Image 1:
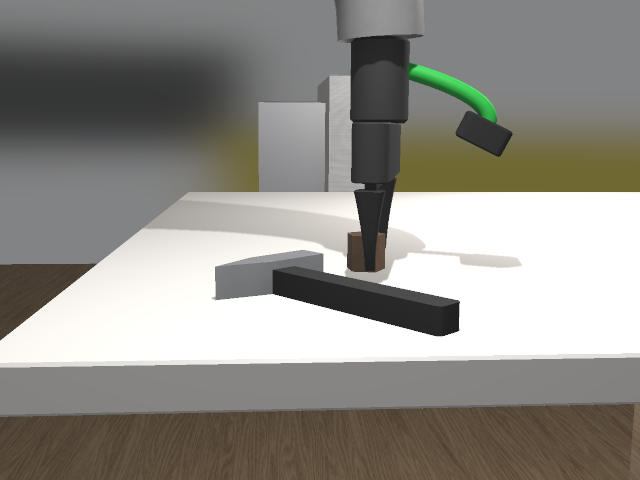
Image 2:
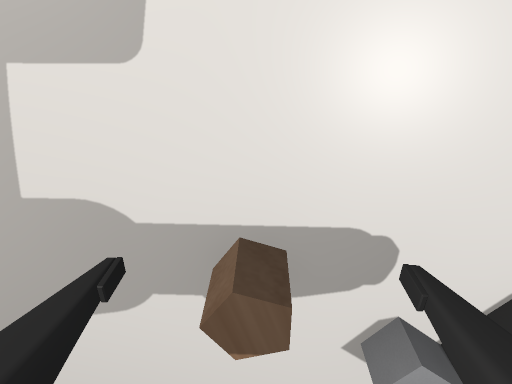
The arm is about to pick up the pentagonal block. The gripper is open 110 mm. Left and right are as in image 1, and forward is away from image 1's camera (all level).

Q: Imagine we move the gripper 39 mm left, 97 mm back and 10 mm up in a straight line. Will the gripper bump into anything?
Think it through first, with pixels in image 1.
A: Path of the gripper's tip: (376, 258) to (335, 267)
Height above the table: 11 mm to 21 mm
After 36 mm, a finger hits the pentagonal block at (367, 232).
Answer: Yes
